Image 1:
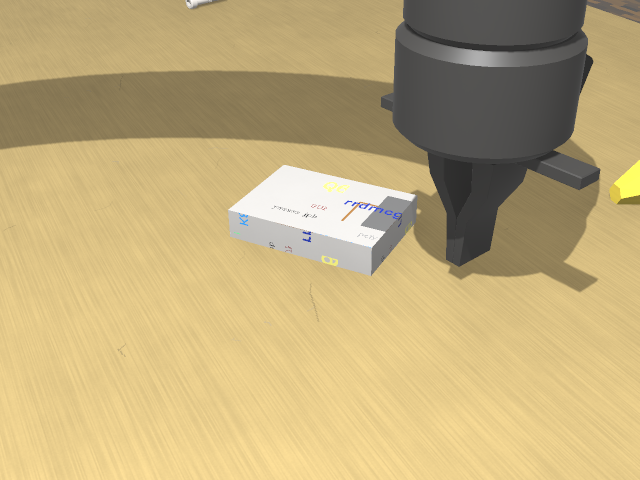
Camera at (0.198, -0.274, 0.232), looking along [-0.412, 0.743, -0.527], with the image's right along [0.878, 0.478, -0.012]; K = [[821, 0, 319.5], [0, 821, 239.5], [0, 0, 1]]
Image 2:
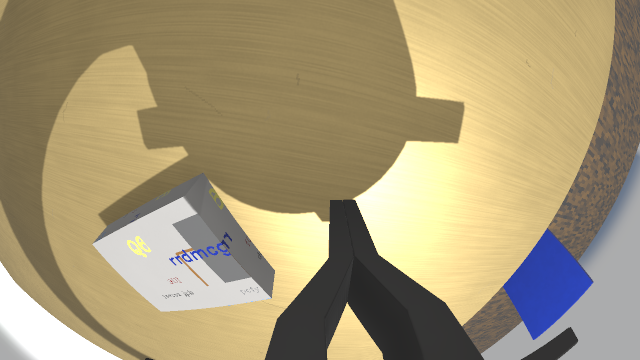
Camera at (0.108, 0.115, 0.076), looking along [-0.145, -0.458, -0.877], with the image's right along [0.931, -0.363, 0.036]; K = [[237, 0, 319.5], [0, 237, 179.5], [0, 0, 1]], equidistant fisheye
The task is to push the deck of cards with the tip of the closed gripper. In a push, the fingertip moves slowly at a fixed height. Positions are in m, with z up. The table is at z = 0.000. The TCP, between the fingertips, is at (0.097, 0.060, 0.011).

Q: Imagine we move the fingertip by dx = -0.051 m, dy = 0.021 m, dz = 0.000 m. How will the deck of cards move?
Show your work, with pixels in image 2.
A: The push goes from (341, 226) to (197, 224).
In image 2, it goes mostly left.
The center of mass is at (173, 261).
The push's line passes above the center of mass.
Pushing left, above the center of mass, turns it counterclockwise.
Answer: It slides, and turns counterclockwise by about 10° (seen from above).

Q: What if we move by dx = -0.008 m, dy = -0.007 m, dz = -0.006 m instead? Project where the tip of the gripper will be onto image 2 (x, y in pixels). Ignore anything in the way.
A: (326, 235)
